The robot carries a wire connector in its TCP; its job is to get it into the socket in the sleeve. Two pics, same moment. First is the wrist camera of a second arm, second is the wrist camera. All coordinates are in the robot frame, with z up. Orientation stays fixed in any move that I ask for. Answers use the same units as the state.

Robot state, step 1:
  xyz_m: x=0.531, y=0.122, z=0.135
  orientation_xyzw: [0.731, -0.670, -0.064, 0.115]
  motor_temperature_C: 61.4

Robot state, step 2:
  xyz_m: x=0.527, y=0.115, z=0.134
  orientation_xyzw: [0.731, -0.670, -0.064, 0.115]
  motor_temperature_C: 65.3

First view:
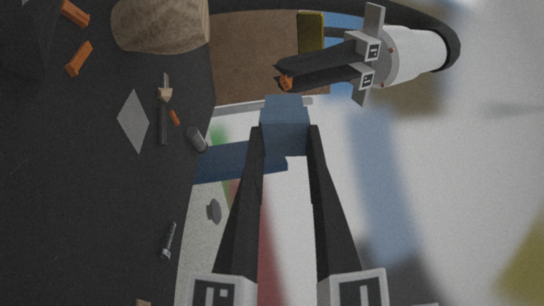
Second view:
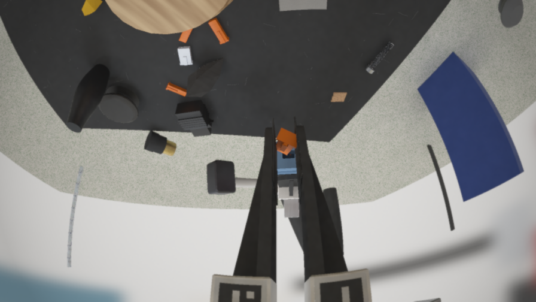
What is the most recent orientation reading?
[0.731, -0.670, -0.064, 0.115]
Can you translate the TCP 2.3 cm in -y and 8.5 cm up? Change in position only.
x=0.000, y=-0.023, z=0.085
